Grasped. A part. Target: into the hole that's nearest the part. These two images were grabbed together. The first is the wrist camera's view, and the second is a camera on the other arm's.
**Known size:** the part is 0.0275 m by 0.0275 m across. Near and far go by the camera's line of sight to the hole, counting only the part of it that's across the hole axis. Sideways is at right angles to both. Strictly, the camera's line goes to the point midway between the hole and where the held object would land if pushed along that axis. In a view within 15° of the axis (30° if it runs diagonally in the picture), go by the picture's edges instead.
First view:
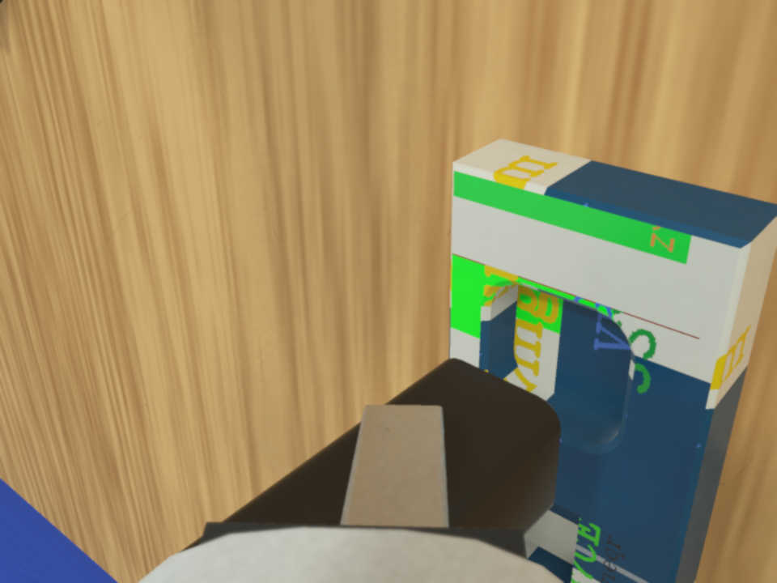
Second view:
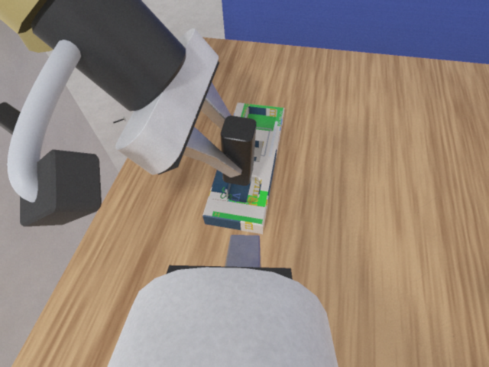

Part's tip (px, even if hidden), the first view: [498, 432]
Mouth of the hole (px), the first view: [550, 368]
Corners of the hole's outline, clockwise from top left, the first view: [488, 277], [632, 328], [612, 460], [482, 400]
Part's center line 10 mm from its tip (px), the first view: [466, 460]
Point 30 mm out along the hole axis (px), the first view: [471, 438]
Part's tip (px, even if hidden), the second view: [238, 173]
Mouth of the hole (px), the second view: [243, 187]
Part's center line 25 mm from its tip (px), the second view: [238, 157]
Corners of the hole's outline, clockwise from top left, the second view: [231, 172], [261, 177], [256, 203], [224, 198]
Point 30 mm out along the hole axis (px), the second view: [242, 171]
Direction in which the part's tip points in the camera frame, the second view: [-0.01, 0.59, 0.81]
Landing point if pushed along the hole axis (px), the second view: [239, 188]
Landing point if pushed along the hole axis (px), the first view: [567, 368]
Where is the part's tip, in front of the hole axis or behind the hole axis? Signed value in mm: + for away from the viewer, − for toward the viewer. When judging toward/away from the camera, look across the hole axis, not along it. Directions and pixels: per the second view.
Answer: -0.5
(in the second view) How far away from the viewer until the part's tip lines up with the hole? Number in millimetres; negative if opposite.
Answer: 0.5
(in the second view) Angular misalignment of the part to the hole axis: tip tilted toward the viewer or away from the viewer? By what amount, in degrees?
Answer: Toward, 1 degree
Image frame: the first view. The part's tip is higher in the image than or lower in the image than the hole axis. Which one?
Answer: Lower
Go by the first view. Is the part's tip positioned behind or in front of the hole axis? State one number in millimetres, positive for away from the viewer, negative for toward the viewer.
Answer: -3.5
